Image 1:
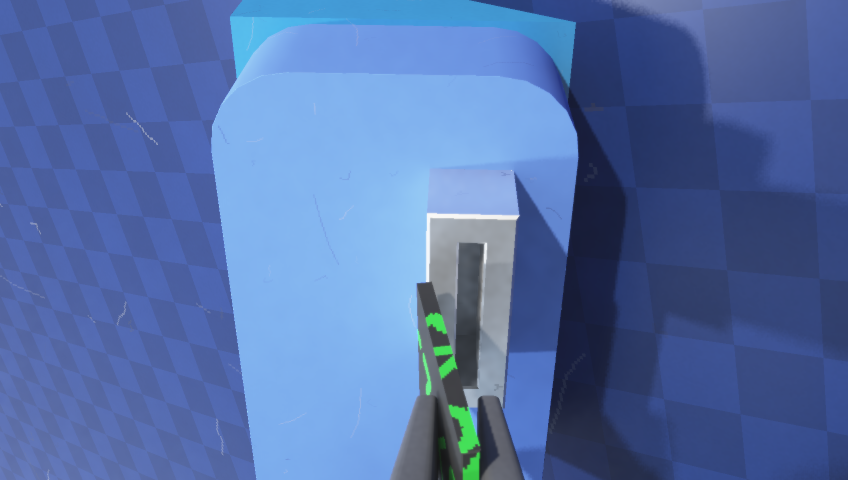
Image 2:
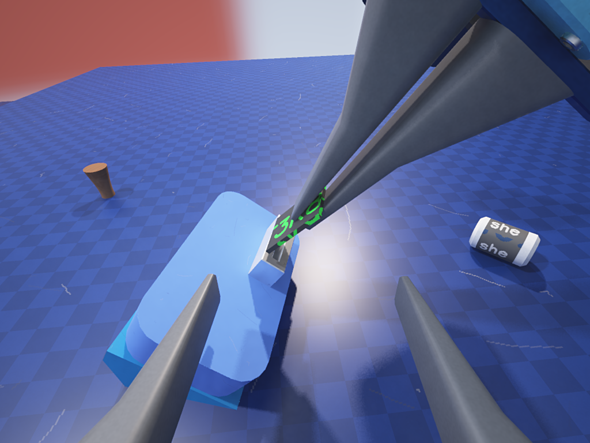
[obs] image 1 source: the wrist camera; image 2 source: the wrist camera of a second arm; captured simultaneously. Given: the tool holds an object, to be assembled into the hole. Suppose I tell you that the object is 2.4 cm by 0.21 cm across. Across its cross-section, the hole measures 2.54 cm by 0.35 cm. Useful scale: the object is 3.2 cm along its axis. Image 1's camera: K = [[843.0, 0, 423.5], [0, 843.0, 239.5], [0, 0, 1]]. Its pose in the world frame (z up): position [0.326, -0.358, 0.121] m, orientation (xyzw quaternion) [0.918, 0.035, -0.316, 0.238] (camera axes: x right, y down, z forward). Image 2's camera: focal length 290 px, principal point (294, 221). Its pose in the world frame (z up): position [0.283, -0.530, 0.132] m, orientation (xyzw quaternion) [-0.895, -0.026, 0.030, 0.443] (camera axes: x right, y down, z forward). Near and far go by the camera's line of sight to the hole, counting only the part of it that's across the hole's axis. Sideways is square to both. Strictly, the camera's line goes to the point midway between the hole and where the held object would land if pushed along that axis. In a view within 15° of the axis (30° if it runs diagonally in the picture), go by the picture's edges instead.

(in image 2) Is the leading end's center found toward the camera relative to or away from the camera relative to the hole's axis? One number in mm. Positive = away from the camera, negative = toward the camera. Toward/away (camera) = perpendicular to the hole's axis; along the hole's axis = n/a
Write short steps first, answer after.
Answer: Image 2: leading end at (273, 235), hole at (281, 240)
Image 1: leading end at (425, 351), hole at (468, 319)
Let g be the gap along the axis, d the offset away from image 2's camera, and s the offset to the right in image 2
s ≈ -5.0 mm
In image 2 it looks -0.8 mm out along the axis: 0.75 g + 0.66 d + 0.02 s = -0.8
In image 1 it looks 4.5 mm out along the axis: 0.6 g - 0.77 d + 0.24 s = 4.5
Solving: g = 3.3 mm, d = -4.8 mm
So: -4.8
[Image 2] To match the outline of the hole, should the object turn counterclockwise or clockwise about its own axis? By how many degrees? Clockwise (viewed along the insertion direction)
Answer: 1 degree clockwise
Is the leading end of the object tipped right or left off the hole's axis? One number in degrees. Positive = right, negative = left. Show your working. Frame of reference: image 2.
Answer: Leading end at (273, 235)
30 mm back along its center line: (319, 200)
If it were straight, that would be at (308, 192)
The difference has a component of 12.9 px right
At about 2.43 px/mm, that's 12.9 / 2.43 = 5.3 mm
Its rear end leans asin(5.3 / 30) = 10° that way, so its leading end points left
So: -10
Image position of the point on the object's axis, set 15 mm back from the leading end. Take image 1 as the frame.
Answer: (443, 424)
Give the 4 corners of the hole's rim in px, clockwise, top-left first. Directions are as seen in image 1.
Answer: (458, 243), (484, 244), (477, 387), (454, 387)
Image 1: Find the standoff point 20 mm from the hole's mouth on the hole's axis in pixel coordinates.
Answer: (470, 417)
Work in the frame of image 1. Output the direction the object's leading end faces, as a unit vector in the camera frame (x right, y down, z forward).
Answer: [-0.15, -0.51, 0.85]
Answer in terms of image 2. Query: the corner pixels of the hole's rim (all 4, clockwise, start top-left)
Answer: (284, 223), (290, 226), (278, 261), (272, 257)
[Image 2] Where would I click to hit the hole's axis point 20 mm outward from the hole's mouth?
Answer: (304, 215)
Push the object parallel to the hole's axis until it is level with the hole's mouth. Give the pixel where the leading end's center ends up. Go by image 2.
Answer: (269, 239)
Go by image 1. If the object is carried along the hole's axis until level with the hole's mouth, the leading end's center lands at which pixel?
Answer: (426, 337)
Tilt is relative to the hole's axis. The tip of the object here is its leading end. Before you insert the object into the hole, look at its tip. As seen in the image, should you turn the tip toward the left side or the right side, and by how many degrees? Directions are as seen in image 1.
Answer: The right side, 11 degrees
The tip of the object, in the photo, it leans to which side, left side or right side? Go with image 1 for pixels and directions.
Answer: left
